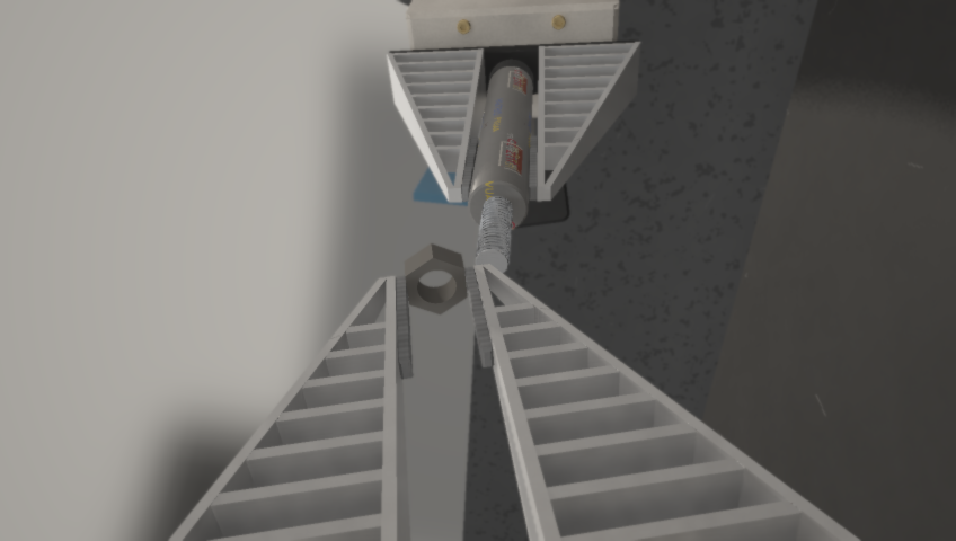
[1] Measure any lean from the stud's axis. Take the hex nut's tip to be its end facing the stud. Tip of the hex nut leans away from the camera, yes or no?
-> Yes
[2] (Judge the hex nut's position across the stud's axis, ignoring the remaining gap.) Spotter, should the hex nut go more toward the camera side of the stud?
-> Yes
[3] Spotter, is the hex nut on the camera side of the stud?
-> No
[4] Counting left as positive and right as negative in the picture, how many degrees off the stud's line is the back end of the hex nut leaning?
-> -11°
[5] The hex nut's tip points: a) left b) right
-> a
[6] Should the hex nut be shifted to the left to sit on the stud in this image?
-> No
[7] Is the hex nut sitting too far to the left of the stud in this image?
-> Yes
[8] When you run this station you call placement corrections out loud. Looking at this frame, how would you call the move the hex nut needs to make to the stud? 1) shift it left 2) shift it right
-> 2
